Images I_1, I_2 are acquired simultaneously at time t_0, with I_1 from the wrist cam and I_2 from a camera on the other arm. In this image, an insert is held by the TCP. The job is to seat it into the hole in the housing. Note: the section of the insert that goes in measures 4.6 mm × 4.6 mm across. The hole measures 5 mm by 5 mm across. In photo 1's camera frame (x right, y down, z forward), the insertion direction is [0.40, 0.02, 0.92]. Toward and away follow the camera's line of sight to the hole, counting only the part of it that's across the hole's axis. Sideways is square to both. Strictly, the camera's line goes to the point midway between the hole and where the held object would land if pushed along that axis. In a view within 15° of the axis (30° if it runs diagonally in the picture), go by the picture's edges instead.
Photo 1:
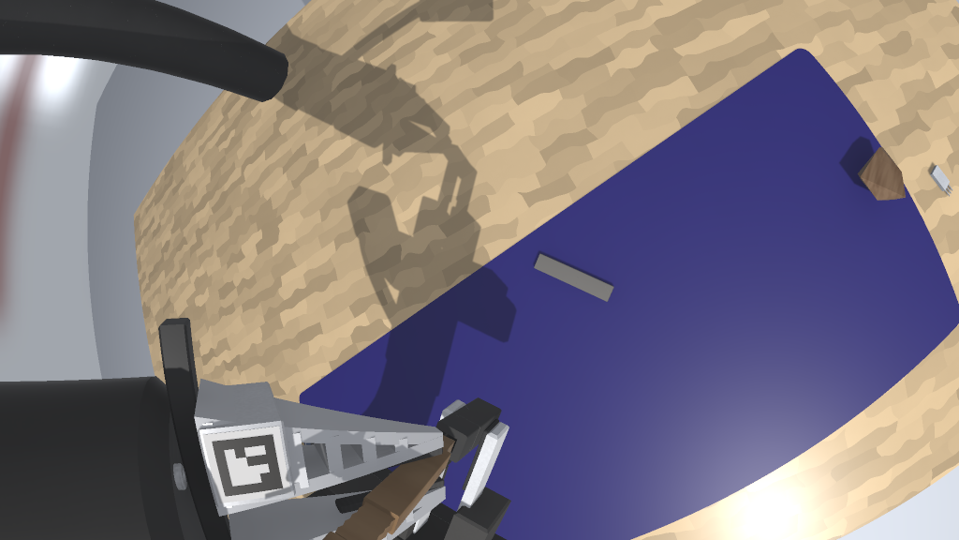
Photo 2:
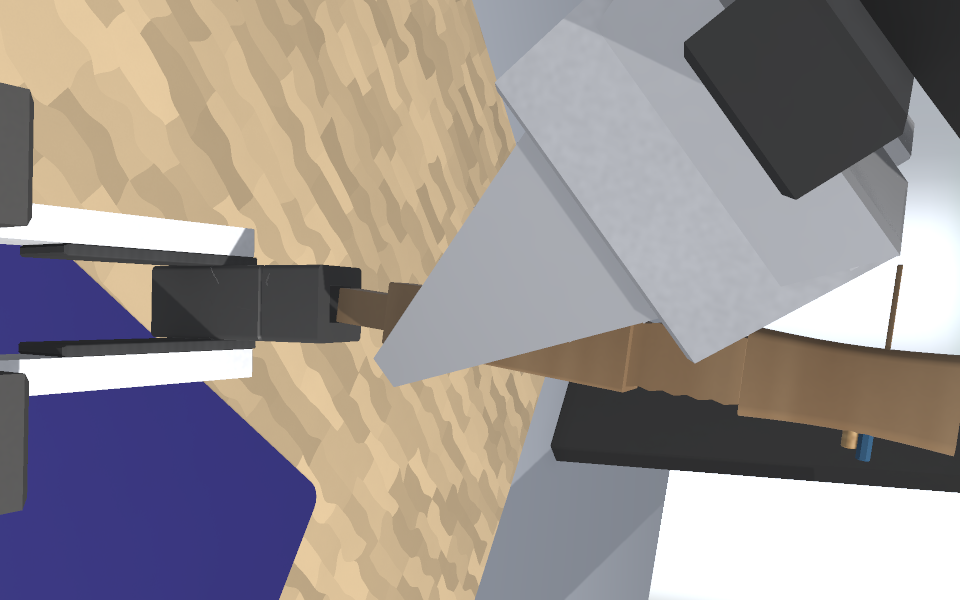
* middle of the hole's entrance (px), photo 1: [447, 442]
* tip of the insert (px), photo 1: [446, 443]
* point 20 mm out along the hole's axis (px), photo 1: [412, 466]
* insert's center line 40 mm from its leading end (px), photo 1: [378, 516]
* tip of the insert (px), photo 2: [347, 304]
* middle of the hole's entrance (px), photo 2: [340, 304]
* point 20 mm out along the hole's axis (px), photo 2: [474, 306]
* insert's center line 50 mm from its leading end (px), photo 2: [724, 367]
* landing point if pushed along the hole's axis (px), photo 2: [340, 304]
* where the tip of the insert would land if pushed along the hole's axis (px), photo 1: [447, 442]

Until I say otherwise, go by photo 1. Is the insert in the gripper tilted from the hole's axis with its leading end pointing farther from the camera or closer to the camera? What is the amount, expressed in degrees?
farther, 1°

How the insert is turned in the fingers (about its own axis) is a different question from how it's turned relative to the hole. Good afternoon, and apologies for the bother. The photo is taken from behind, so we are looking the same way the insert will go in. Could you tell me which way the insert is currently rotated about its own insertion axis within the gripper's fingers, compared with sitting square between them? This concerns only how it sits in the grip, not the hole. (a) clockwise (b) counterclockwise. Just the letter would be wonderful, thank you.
a

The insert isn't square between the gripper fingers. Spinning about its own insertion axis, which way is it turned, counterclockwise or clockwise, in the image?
clockwise

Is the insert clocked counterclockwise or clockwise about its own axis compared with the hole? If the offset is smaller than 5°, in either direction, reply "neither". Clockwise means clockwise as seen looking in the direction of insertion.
neither
